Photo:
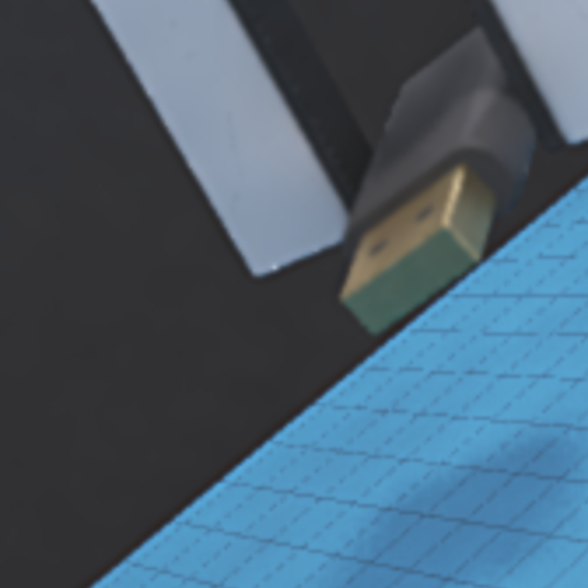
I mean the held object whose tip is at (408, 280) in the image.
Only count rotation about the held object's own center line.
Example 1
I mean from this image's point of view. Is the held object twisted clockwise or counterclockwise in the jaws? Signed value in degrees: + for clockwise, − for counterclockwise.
-13
